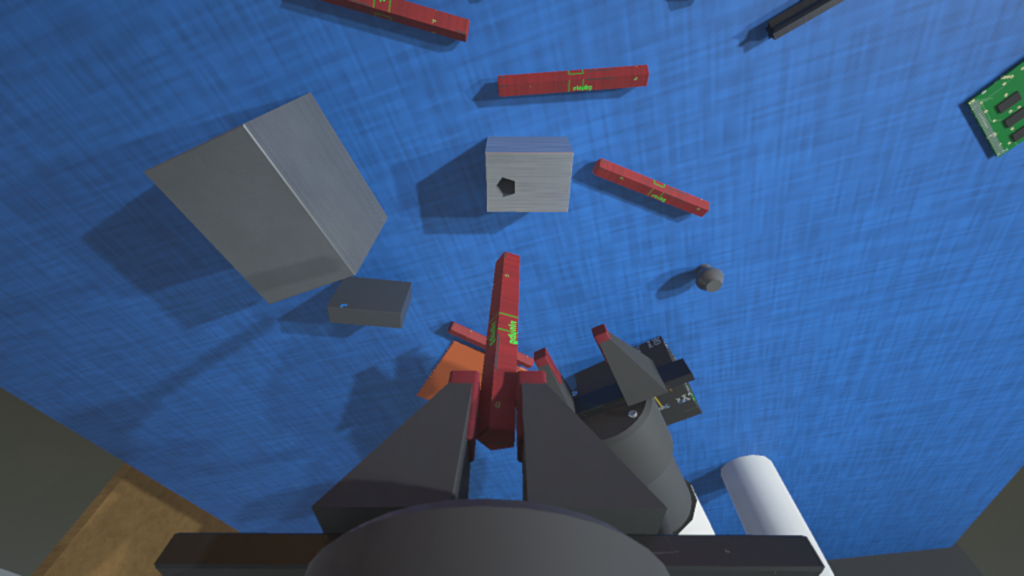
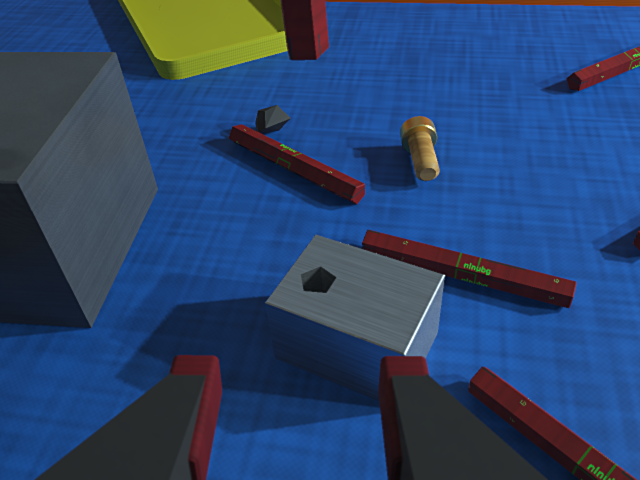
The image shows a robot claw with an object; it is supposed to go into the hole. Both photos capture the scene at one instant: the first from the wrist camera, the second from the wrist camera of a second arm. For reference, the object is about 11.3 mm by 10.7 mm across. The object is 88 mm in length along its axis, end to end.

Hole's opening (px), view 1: [505, 187]
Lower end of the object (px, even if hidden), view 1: [509, 261]
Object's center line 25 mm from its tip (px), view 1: [506, 296]
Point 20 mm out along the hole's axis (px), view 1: [505, 200]
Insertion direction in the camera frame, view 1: [0.00, -0.60, 0.80]
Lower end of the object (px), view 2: [306, 52]
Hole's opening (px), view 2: [317, 280]
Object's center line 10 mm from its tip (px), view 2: [302, 14]
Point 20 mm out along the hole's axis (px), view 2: [314, 240]
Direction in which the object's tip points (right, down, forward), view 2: [0.09, 0.73, 0.68]
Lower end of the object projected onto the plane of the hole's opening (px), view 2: [324, 280]
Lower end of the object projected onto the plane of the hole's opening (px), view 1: [509, 186]
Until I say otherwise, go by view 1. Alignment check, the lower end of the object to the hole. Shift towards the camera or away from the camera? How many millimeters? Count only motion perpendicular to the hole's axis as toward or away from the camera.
1 mm away
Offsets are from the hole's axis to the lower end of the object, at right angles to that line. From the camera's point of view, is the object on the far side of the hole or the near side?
The near side
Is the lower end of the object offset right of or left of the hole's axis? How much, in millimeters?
2 mm right
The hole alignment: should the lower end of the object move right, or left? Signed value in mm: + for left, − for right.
2
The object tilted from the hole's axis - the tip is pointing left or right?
Right
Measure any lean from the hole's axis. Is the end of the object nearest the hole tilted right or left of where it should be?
right
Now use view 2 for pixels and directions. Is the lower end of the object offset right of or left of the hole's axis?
Right
